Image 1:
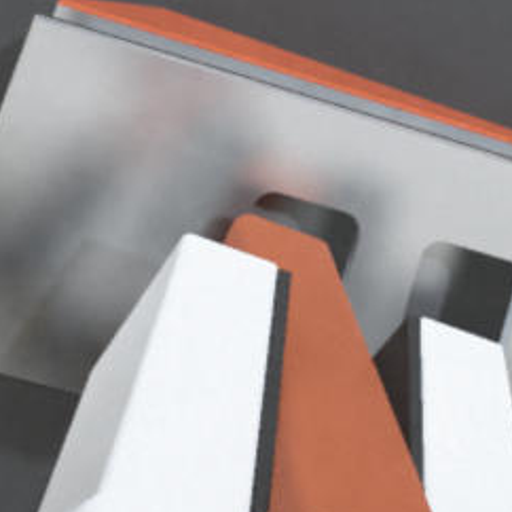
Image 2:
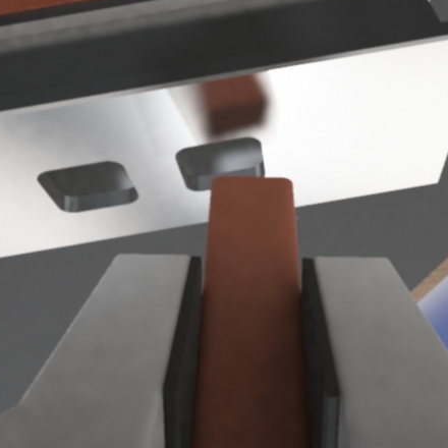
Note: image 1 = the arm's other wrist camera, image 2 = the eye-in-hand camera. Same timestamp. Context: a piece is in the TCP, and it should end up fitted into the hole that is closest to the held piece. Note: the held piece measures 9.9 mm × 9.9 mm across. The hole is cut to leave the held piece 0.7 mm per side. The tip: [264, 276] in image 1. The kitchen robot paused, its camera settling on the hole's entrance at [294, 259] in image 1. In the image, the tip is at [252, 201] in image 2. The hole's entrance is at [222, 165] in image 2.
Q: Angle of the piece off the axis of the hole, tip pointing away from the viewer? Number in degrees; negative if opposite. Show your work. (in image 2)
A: If it were straight, the piece would be seen about 61° from end-on
It's seen about 54° from end-on
Its rear end leans 61 - 54 = 7° toward the viewer, so its tip points away from the viewer
So: 7
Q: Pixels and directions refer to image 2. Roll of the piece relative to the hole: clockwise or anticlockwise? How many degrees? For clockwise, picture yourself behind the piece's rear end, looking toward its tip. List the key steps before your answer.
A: Across its tip, its midline runs from [212, 200] to [291, 201]
Matched to the hole, that would run from [212, 203] to [291, 199]
So it's rolled about 6° clockwise
So: Clockwise, 6°
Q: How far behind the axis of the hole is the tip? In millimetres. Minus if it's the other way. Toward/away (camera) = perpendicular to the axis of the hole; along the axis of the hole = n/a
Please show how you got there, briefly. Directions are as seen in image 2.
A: Image 2: tip at [252, 201], hole at [222, 165]
Image 1: tip at [264, 276], hole at [294, 259]
Let g be the gap along the axis, d the offset away from image 2's camera, and s the offset to the right in image 2
s ≈ 3.2 mm
In image 2 it looks 4.8 mm out along the axis: 0.84 g + 0.54 d - 0.01 s = 4.8
In image 1 it looks 0.7 mm out along the axis: 0.28 g - 0.8 d - 0.53 s = 0.7
Solving: g = 6.3 mm, d = -0.8 mm
So: -0.8
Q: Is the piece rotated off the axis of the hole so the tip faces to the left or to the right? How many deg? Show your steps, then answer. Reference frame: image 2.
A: Tip at [252, 201]
20 mm back along its center line: [251, 373]
If it were straight, that would be at [280, 379]
The difference has a component of 28.4 px to the left
At about 10.19 px/mm, that's 28.4 / 10.19 = 2.8 mm
Its rear end leans asin(2.8 / 20) = 8° that way, so its tip points to the right
So: Right, 8°
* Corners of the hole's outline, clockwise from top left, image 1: [258, 186], [365, 218], [330, 332], [221, 301]
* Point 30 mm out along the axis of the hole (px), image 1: [321, 381]
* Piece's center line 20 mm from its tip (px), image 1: [296, 402]
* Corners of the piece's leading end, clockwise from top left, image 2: [210, 175], [294, 176], [289, 224], [214, 223]
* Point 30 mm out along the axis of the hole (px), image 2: [254, 429]
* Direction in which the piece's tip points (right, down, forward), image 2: [0.02, -0.67, 0.74]
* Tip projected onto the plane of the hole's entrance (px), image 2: [245, 159]
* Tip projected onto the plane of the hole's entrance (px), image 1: [262, 257]
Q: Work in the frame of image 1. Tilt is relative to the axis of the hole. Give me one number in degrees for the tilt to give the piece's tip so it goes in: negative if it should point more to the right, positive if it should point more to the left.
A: -3°
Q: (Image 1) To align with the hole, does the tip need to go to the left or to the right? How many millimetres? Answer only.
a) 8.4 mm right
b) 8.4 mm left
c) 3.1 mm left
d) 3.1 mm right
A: d
